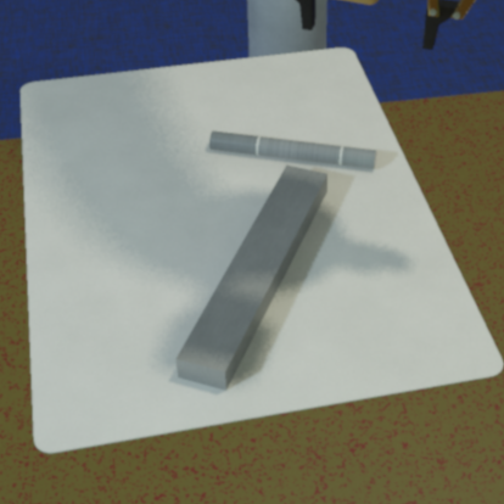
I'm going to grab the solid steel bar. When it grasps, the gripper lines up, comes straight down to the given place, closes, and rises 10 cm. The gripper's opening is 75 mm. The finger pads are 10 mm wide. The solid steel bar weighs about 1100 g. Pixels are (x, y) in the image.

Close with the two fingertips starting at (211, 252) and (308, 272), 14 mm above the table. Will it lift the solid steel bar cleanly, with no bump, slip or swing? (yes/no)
yes
